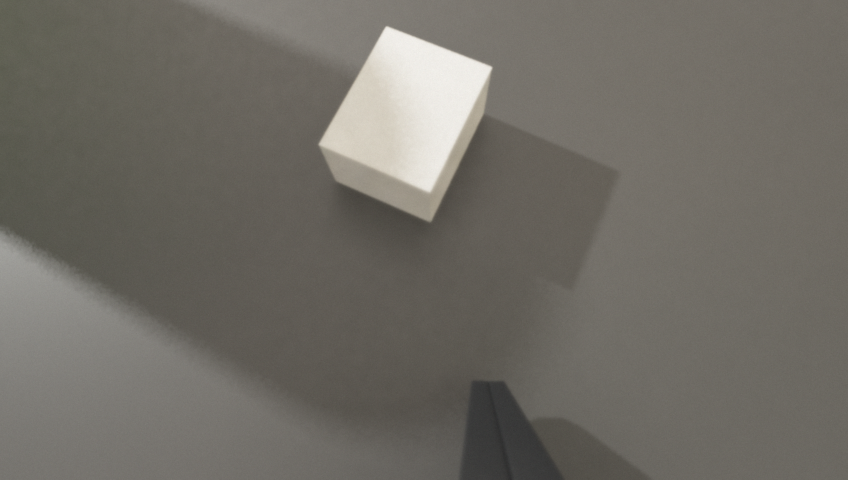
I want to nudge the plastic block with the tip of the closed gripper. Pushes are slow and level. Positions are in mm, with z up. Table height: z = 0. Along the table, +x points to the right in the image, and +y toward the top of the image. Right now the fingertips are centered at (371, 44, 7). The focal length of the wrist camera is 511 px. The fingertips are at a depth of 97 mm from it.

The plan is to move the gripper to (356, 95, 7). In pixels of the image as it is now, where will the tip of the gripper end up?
(413, 144)

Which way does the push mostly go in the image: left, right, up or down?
up

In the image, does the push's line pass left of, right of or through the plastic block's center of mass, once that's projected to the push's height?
Through it

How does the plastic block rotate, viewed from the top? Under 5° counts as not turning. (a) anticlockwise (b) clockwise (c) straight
c
